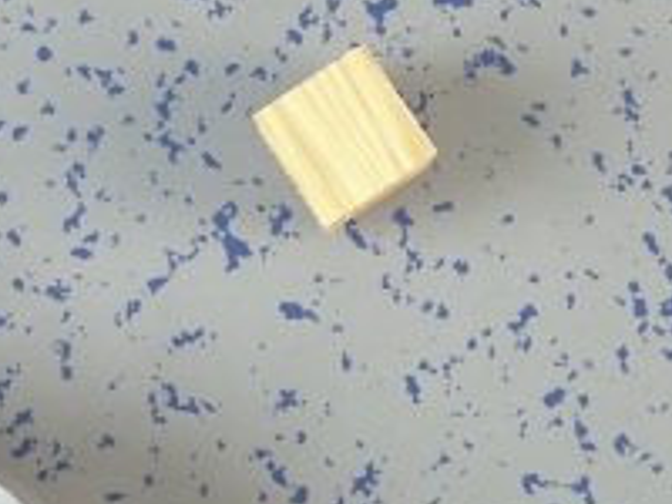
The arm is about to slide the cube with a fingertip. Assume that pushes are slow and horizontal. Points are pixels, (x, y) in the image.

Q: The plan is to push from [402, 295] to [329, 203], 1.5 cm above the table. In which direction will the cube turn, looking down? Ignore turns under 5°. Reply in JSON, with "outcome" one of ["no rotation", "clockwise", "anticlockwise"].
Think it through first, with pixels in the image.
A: In the image, it goes mostly up.
The center of mass is at [344, 142].
The push's line passes left of the center of mass.
Pushing up, left of the center of mass, turns it clockwise.
Answer: {"outcome": "clockwise"}
